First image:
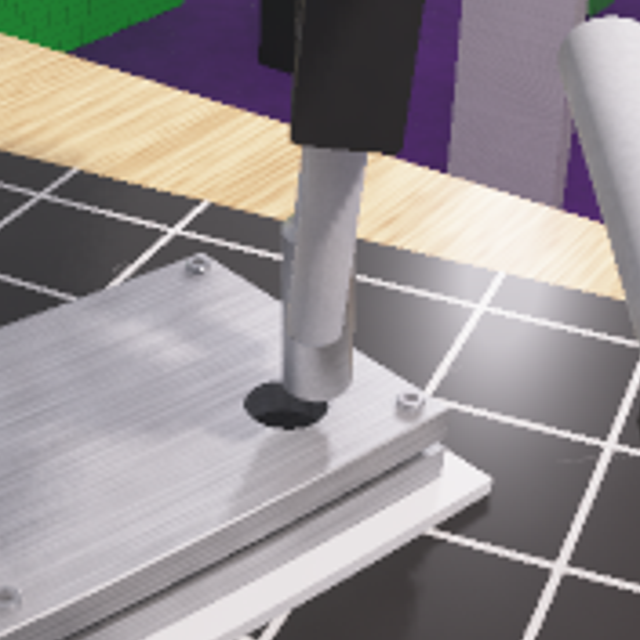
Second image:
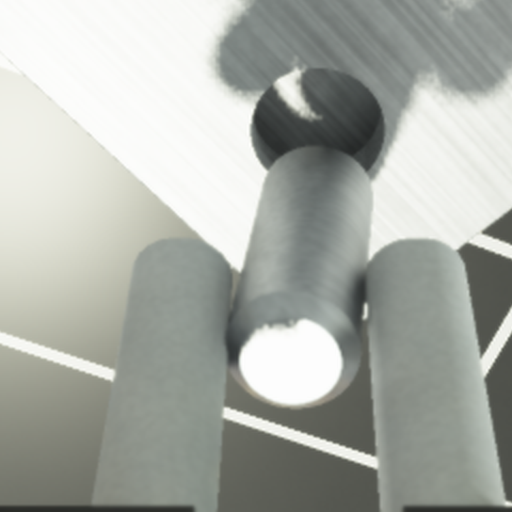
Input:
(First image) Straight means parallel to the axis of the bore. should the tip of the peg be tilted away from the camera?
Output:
no
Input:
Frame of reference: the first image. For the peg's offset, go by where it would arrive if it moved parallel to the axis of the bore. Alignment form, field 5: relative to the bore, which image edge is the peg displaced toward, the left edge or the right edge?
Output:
Right edge
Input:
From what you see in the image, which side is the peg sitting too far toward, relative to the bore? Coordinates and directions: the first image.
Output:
The right
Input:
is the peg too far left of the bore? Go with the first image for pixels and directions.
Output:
no
